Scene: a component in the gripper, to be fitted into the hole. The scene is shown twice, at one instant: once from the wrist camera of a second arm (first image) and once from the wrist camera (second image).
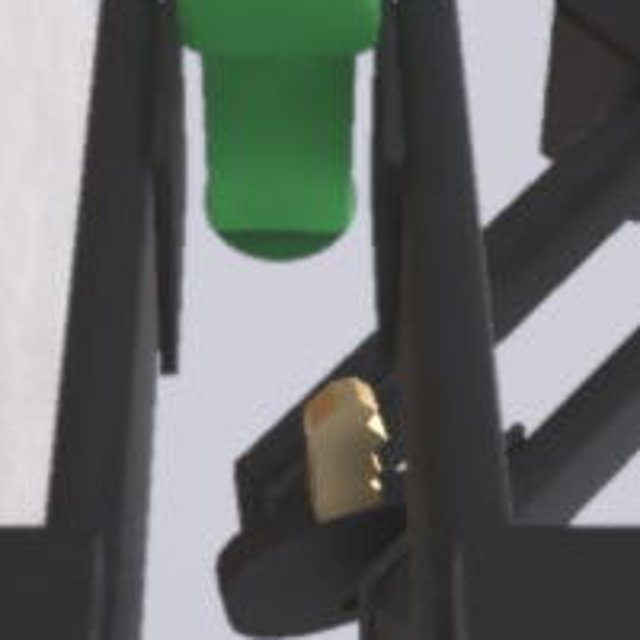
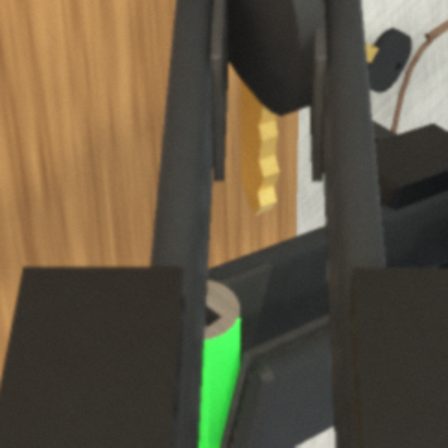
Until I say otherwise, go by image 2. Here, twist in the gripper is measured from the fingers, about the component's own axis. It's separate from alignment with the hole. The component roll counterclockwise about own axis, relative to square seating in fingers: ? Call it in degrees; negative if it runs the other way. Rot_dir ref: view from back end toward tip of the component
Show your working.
Across its tip, its midline runs from [252, 210] to [267, 204]
Square in the fingers, that would run from [251, 207] to [268, 207]
So it's rolled about 29° counterclockwise
Final answer: 29
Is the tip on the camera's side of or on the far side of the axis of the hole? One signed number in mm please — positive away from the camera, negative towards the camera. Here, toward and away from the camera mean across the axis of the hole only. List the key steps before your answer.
Image 2: tip at [260, 207], hole at [197, 309]
Image 1: tip at [345, 392], hole at [280, 197]
Let g be the gap along the axis, d the offset away from image 2's camera, and s the offset to the right in image 2
s ≈ 9.2 mm
In image 2 it looks 14.3 mm out along the axis: 0.71 g + 0.71 d - 0.02 s = 14.3
In image 1 it looks 5.6 mm across the axis (right is positive): -0.72 d + 0.69 s = 5.6
Solving: g = 19.4 mm, d = 1.0 mm
Final answer: 1.0
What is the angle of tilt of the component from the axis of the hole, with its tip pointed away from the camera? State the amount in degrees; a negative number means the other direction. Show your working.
If it were straight, the component would be seen about 49° from end-on
It's seen about 45° from end-on
Its back end leans 49 - 45 = 4° towards the camera, so its tip points away from the camera
Final answer: 4
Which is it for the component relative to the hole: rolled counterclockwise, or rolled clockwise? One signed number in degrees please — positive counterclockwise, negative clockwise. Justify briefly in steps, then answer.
Across its tip, its midline runs from [252, 210] to [267, 204]
Matched to the hole, that would run from [254, 211] to [266, 203]
So it's rolled about 18° clockwise
Final answer: -18
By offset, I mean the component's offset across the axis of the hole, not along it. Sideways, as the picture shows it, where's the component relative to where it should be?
Too far right
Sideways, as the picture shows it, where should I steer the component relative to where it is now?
Further left
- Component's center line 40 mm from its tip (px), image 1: [350, 570]
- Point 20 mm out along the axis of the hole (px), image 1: [280, 324]
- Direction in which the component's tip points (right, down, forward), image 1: [-0.04, -0.56, -0.82]
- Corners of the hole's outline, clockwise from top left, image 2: [173, 302], [188, 291], [222, 317], [207, 327]
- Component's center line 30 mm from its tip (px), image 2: [260, 44]
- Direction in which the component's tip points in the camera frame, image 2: [0.00, 0.81, 0.59]
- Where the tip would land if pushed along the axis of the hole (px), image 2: [257, 304]
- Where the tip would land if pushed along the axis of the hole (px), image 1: [349, 270]
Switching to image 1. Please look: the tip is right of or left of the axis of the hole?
Right
